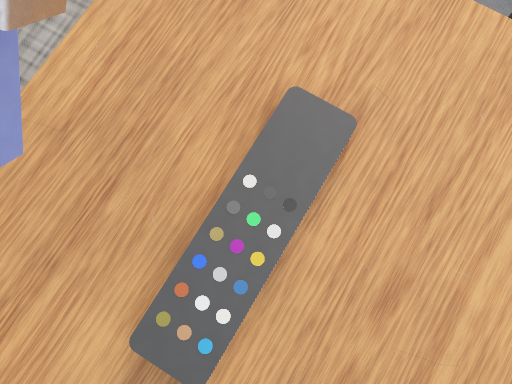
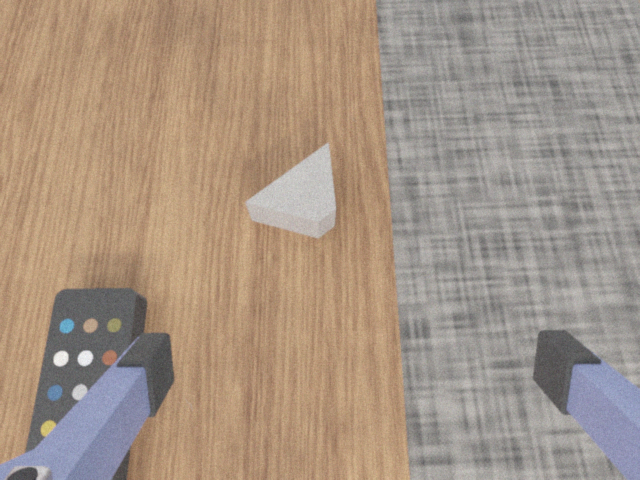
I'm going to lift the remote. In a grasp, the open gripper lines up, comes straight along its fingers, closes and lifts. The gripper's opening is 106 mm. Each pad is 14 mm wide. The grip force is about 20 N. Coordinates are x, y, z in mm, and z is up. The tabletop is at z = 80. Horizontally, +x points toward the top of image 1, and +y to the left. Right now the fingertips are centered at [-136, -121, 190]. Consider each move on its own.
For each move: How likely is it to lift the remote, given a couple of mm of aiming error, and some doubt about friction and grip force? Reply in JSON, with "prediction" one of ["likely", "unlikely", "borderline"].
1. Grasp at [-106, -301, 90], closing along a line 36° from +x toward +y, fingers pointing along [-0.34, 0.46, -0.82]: {"prediction": "unlikely"}
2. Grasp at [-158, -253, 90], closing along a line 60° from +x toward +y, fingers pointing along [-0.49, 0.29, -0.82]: {"prediction": "likely"}
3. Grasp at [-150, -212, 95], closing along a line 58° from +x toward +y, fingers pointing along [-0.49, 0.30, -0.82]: {"prediction": "unlikely"}
